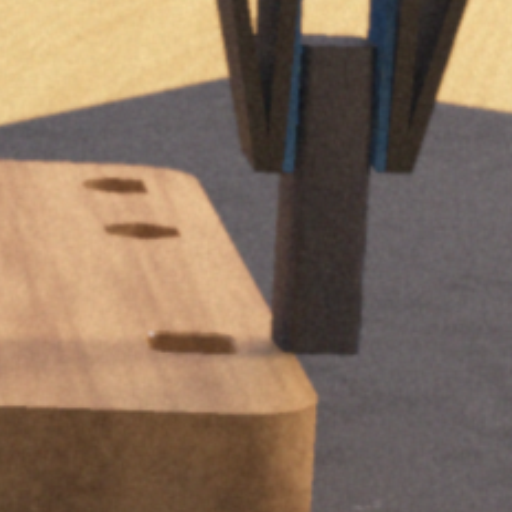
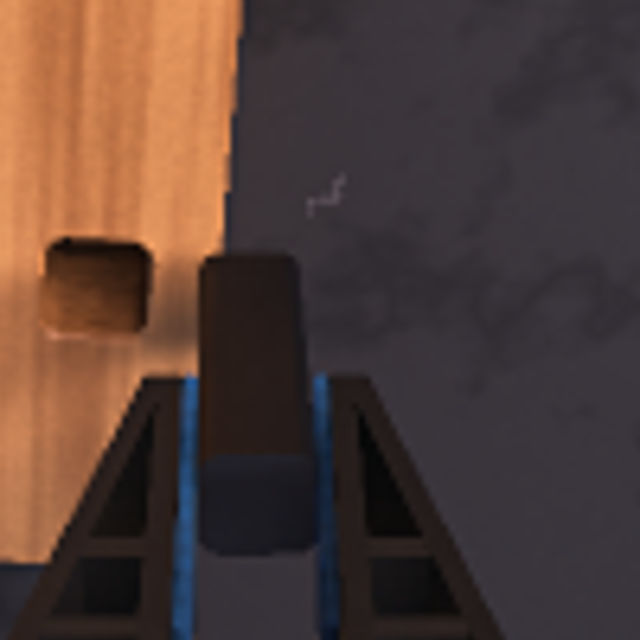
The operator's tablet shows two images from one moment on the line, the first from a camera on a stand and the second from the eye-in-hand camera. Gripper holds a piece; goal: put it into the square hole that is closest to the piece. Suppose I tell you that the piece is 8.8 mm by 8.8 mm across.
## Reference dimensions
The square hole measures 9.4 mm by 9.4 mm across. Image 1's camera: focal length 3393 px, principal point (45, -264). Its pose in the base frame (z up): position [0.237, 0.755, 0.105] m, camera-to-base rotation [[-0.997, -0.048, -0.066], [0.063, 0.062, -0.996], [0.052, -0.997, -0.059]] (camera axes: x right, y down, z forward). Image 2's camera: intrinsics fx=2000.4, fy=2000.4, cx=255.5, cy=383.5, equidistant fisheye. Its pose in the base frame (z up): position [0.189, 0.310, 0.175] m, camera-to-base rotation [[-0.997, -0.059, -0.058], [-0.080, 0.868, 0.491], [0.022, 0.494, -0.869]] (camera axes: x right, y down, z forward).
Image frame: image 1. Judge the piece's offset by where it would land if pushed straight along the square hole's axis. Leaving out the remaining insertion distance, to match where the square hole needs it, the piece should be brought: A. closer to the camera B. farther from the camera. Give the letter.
A
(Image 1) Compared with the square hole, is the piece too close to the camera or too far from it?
Too far
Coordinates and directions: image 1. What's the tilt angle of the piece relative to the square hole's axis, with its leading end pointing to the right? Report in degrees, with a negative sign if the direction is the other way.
0
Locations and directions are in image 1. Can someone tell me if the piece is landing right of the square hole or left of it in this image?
It's landing right of it.
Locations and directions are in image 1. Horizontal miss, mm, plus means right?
13.4 mm
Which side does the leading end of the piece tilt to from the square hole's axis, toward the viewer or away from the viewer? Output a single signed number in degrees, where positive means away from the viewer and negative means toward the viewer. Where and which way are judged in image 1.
0
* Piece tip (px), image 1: (314, 345)
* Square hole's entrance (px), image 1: (191, 342)
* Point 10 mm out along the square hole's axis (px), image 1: (196, 251)
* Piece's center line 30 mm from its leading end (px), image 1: (330, 73)
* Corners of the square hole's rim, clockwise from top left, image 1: (144, 330), (229, 333), (239, 354), (153, 351)
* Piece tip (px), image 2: (249, 297)
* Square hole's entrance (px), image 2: (95, 290)
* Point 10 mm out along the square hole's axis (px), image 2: (89, 344)
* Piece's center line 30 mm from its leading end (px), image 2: (257, 479)
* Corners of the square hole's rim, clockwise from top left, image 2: (44, 238), (151, 245), (146, 340), (41, 333)
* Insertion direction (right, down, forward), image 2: [-0.02, -0.49, 0.87]
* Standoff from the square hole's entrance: 0.1 mm
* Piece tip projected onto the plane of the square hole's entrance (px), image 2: (249, 297)
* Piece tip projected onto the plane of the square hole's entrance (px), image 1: (314, 346)
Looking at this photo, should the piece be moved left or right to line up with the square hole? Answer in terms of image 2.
It should be moved left.
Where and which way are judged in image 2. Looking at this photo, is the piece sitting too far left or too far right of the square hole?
It's sitting too far right.
